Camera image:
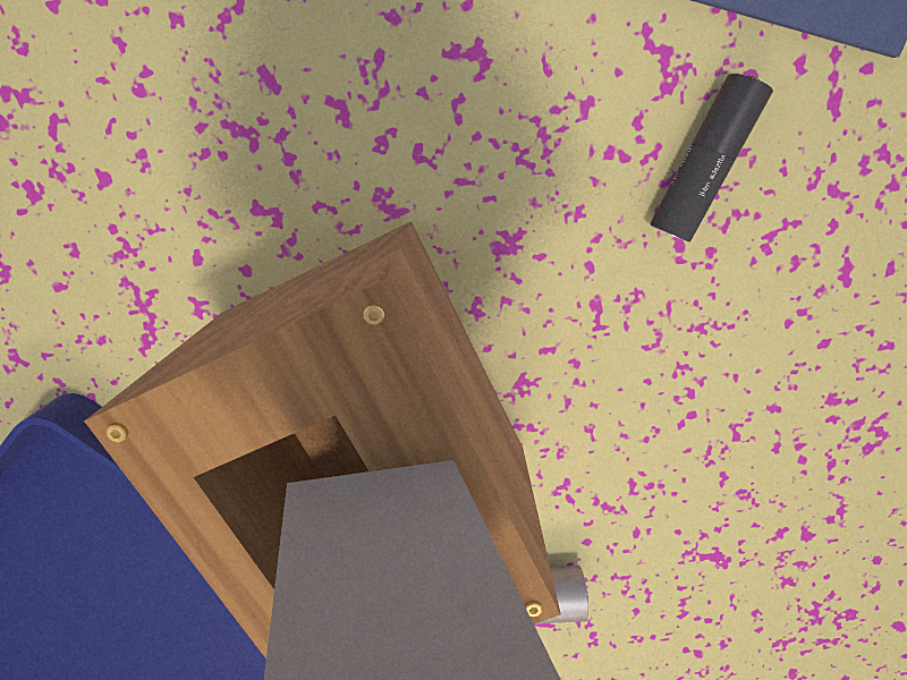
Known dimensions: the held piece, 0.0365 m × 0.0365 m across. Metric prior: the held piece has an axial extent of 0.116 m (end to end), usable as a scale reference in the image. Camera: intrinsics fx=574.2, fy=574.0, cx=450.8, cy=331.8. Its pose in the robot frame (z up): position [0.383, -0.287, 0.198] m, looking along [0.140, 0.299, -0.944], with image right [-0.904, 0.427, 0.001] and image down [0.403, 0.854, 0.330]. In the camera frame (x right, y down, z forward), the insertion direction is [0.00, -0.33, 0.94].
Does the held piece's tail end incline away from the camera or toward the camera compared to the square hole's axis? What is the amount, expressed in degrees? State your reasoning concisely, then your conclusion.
Tip at [378, 540]
30 mm back along its center line: [393, 637]
If it were straight, that would be at [358, 652]
The difference has a component of 19.1 px toward the camera
At about 4.28 px/mm, that's 19.1 / 4.28 = 4.5 mm
Its tail end leans asin(4.5 / 30) = 9° that way, so its tip points away from the camera
=> toward, 9°

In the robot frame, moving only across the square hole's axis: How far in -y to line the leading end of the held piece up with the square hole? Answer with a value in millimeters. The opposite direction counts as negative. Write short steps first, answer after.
Move right ≈ -18.5 mm, along [-0.75, 0.67, 0.00]
Move away from the camera ≈ 1.7 mm, along [0.67, 0.75, 0.00]
y: -18.5 × 0.67 + 1.7 × 0.75 = -11.1 mm
=> 11.1

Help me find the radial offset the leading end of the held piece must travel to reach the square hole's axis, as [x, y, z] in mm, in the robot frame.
[14.9, -11.0, 0.0]

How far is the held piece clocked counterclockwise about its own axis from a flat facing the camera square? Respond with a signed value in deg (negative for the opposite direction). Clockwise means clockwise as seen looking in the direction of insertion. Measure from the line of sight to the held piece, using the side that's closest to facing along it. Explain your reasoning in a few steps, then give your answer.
Across its tip, its midline runs from [302, 553] to [450, 529]
Square to the camera, that would run from [302, 557] to [450, 524]
So it's rolled about 4° clockwise
=> -4

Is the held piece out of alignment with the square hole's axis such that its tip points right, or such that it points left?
left

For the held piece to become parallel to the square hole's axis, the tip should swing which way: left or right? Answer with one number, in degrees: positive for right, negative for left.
10

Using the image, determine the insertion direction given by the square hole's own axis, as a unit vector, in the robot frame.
[0.00, 0.00, -1.00]

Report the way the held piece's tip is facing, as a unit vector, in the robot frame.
[0.23, -0.01, -0.97]

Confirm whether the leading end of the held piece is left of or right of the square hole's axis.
right

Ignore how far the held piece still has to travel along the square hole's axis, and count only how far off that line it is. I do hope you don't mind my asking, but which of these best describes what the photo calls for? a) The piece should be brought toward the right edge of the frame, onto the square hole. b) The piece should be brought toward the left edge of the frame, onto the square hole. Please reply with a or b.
b

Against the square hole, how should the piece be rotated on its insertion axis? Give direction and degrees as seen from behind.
Anticlockwise 24°

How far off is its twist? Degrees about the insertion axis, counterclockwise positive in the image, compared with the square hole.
-24

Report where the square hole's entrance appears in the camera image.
[304, 509]

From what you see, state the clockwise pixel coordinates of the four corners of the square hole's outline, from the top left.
[193, 477], [335, 415], [411, 541], [277, 593]

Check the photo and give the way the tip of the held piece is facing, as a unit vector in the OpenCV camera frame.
[-0.21, -0.23, 0.95]

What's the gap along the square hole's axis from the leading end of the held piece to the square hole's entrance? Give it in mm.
6.6 mm

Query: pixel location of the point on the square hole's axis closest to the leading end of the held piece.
[297, 527]

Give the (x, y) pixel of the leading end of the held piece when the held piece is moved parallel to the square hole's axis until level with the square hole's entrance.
[381, 522]
